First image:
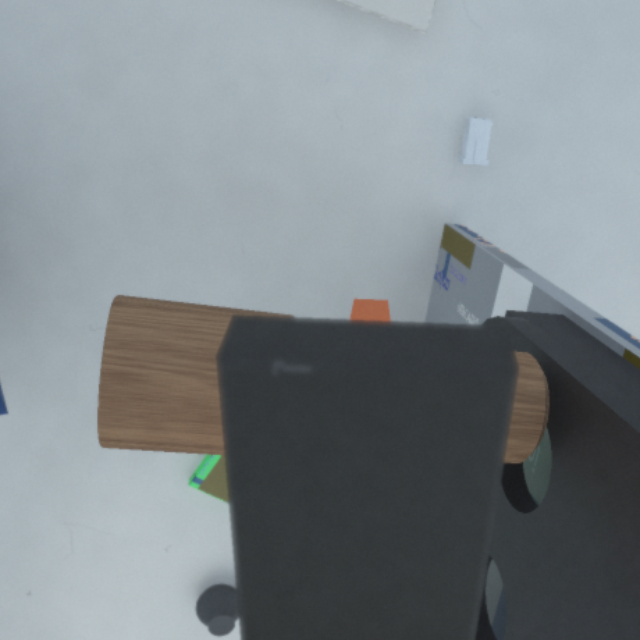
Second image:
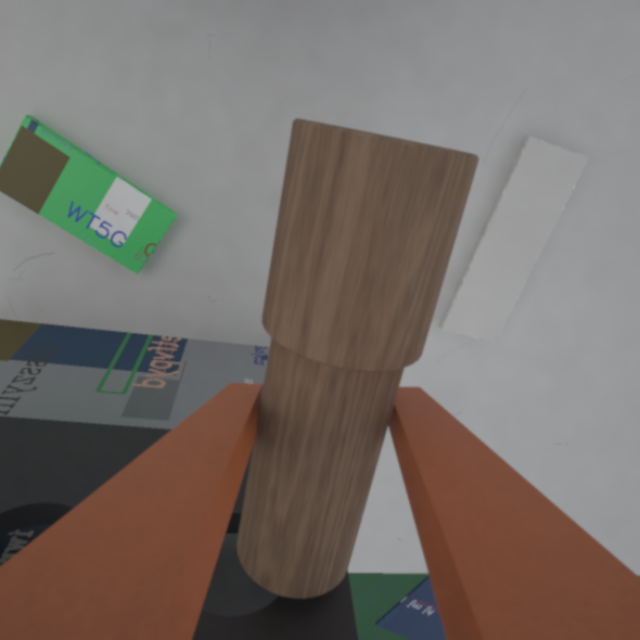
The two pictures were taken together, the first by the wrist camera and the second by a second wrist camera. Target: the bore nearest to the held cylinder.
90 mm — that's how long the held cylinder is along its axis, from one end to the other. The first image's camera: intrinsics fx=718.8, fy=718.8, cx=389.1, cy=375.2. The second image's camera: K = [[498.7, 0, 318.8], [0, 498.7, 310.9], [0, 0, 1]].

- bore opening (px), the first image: (522, 457)
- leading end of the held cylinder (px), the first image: (526, 408)
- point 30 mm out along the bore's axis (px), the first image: (403, 456)
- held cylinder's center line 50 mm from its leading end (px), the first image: (311, 389)
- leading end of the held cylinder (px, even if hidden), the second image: (292, 553)
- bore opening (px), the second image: (233, 559)
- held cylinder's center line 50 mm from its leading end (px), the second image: (336, 356)
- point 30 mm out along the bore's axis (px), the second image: (248, 454)
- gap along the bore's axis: 2 mm
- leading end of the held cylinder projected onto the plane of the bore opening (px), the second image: (291, 560)
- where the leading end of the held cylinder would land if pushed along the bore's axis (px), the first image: (535, 408)
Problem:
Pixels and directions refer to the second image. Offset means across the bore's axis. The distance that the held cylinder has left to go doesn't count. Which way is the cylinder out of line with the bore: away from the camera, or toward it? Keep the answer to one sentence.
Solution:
It is out of line away from the camera.
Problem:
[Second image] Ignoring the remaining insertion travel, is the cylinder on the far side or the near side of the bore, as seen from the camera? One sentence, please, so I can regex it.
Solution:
It is on the far side.
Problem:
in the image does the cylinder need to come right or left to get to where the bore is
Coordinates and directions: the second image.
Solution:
left
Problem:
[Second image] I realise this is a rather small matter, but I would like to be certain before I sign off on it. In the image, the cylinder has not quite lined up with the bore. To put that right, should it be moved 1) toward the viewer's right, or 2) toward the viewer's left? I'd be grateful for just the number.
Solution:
2
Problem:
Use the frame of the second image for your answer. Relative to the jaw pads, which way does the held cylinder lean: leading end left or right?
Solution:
left
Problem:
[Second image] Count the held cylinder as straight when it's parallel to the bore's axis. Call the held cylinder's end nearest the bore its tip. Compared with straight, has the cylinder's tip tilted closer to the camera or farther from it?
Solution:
Closer to the camera.
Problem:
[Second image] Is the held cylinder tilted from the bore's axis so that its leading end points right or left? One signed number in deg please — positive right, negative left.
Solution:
-1
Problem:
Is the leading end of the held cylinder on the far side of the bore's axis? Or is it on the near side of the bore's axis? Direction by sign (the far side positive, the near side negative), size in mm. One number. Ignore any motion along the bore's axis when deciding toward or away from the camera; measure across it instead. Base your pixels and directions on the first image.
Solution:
-6
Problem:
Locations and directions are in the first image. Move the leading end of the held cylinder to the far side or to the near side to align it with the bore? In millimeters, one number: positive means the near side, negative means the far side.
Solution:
-6
